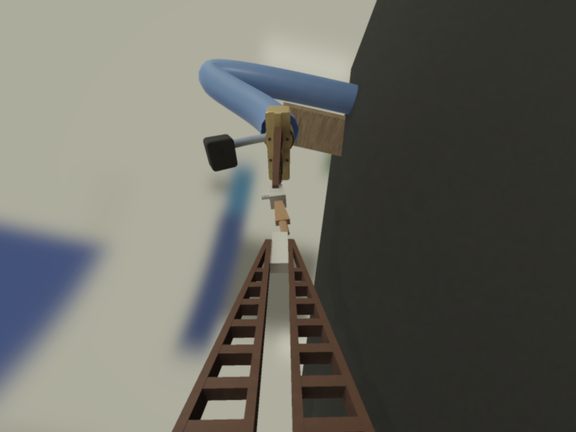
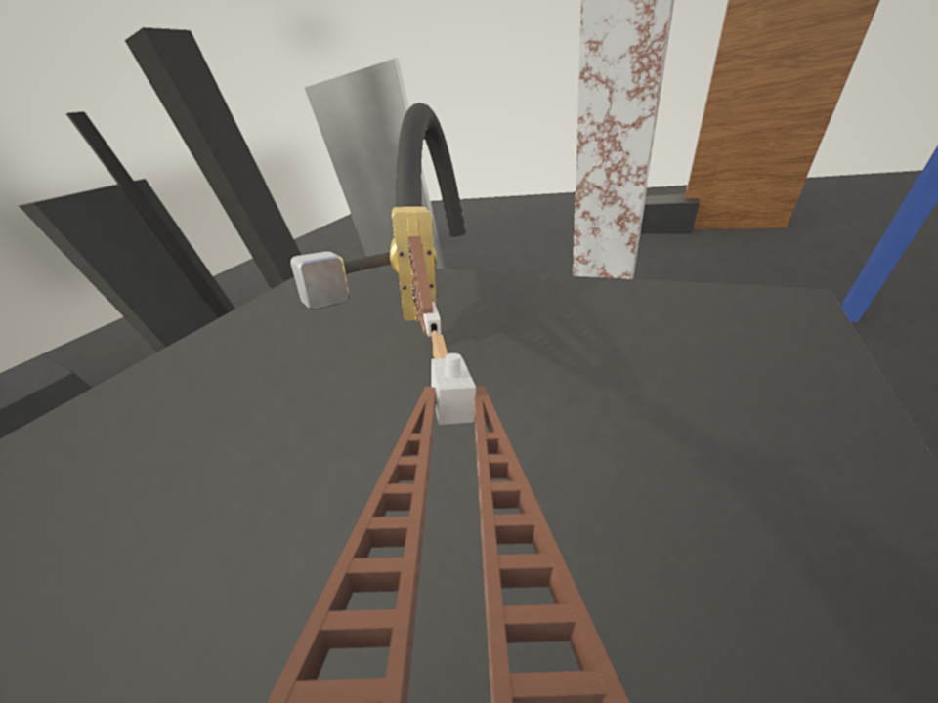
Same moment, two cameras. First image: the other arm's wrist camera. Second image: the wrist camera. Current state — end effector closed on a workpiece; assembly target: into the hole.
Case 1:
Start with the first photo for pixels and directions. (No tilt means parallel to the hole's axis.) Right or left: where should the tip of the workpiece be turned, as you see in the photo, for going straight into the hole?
left
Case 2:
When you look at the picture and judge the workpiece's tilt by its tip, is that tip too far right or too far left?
The tip is too far right.
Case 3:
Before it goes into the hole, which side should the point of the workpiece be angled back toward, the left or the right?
It should be angled back toward the left.
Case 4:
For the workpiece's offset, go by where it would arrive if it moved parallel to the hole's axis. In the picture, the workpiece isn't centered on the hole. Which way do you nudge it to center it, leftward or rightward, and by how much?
Leftward, 4.0 mm
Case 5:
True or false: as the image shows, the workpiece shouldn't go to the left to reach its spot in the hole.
False
